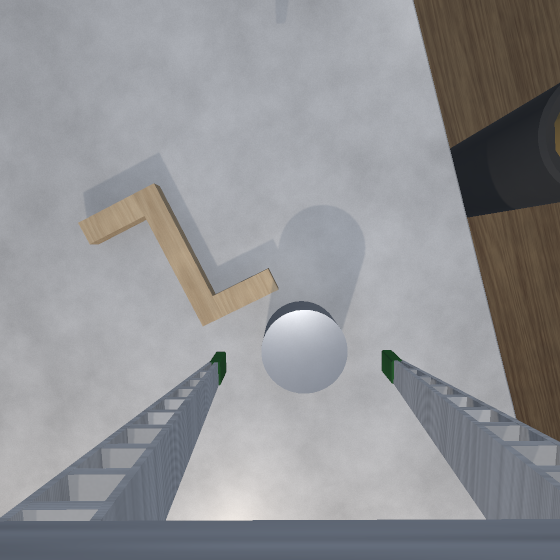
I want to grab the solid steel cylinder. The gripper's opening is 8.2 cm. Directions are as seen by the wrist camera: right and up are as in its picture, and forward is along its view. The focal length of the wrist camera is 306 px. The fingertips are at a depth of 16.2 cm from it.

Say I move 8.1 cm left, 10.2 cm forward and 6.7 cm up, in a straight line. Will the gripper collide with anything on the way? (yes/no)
yes

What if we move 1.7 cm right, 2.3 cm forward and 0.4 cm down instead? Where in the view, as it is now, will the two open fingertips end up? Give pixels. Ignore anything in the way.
(260, 357) and (395, 356)

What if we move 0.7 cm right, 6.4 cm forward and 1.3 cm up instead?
(251, 320) and (362, 319)

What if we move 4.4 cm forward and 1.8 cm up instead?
(237, 317) and (359, 316)

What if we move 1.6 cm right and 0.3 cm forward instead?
(257, 360) and (409, 358)

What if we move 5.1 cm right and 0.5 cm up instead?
(321, 351) and (477, 350)

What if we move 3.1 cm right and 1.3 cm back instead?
(285, 369) and (454, 367)

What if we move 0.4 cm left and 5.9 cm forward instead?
(235, 340) and (349, 339)
